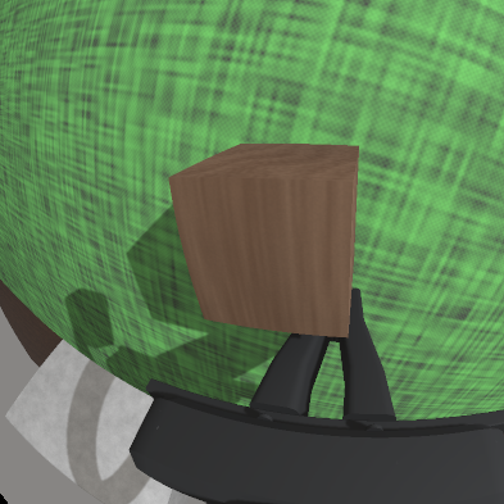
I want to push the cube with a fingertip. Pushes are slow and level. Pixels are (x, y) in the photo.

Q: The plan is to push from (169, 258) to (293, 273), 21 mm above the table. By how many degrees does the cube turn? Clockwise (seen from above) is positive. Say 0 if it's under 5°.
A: -48
